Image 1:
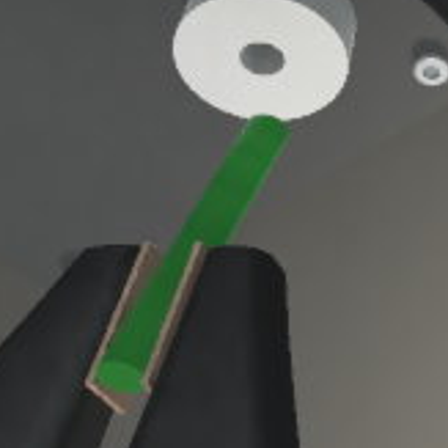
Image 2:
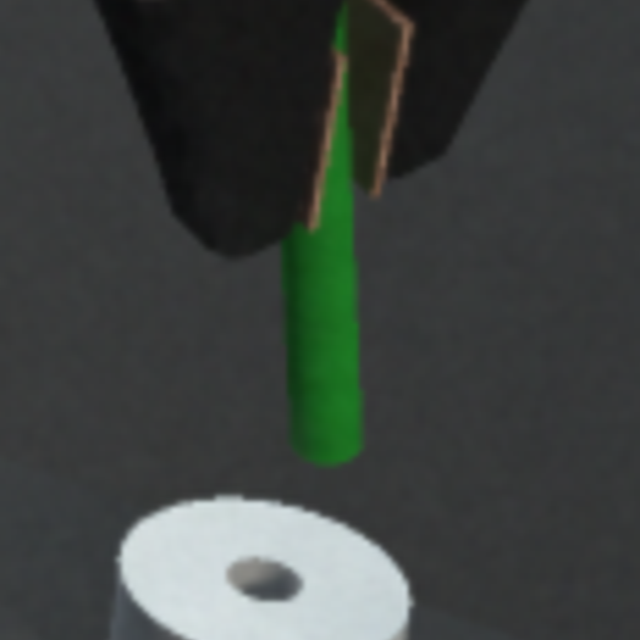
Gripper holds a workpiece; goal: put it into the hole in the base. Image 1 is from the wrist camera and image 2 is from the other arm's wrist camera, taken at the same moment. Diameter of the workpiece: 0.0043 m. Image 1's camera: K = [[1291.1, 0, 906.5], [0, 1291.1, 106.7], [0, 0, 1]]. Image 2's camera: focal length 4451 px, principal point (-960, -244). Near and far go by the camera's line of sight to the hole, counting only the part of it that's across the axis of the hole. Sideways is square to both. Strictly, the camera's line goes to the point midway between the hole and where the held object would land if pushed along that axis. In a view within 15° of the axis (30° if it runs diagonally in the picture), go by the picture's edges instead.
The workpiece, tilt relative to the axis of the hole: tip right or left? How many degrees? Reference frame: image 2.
8 degrees right
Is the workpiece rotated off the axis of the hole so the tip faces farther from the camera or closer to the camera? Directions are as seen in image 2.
farther
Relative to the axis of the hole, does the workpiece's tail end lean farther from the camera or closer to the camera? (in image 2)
closer
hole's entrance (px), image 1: (262, 59)
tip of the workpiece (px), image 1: (268, 128)
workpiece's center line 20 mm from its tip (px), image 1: (188, 263)
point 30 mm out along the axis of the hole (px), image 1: (208, 245)
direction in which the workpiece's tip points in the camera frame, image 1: [0.00, -0.63, 0.77]
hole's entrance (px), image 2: (263, 579)
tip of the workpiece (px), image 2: (326, 442)
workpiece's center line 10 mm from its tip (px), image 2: (320, 313)
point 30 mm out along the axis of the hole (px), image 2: (323, 161)
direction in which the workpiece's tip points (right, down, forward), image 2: [0.18, 0.85, 0.49]
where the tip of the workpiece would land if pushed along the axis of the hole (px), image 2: (305, 586)
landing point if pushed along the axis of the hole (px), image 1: (283, 69)
